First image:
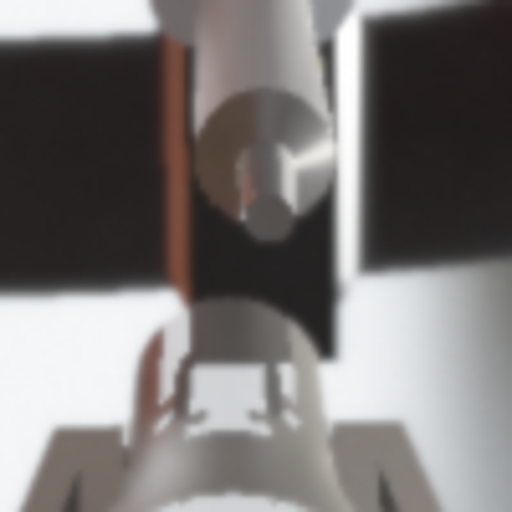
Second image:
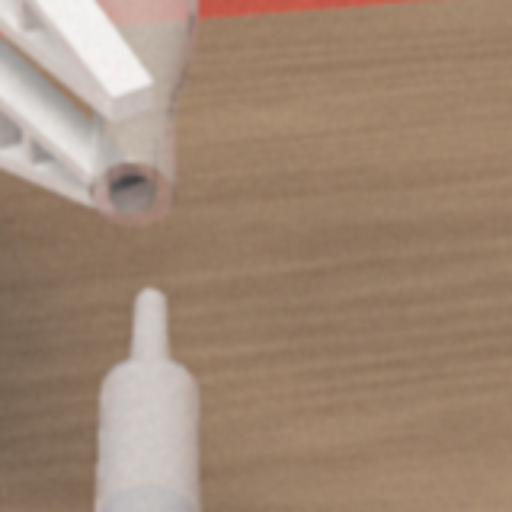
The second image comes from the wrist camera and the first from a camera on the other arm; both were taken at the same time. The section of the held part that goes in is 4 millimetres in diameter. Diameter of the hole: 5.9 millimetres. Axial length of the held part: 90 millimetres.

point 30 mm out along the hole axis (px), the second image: [127, 361]
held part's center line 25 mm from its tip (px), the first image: [261, 119]
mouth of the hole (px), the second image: [132, 195]
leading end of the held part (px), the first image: [269, 218]
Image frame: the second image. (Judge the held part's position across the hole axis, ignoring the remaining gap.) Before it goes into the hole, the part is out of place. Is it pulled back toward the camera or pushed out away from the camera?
Pulled back
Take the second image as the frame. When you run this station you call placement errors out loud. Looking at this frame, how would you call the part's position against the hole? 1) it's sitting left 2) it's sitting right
2
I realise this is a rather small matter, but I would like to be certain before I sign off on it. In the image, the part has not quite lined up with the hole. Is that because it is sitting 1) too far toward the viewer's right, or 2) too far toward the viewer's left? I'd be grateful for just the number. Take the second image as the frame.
1
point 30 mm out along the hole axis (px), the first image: [225, 224]
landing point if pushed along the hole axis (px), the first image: [278, 343]
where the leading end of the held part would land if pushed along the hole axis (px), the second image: [152, 175]
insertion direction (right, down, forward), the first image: [0.02, 0.25, -0.97]
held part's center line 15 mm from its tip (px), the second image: [149, 395]
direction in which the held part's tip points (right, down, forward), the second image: [0.01, -0.75, 0.66]
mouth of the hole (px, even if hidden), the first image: [227, 385]
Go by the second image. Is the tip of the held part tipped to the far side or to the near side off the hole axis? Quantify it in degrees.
0.0°
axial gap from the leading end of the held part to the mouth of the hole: 23.3 mm
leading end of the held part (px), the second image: [151, 301]
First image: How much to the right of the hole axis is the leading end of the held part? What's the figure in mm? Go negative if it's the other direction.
2.9
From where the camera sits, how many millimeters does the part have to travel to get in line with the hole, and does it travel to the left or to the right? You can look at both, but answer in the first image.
2.9 mm, to the left
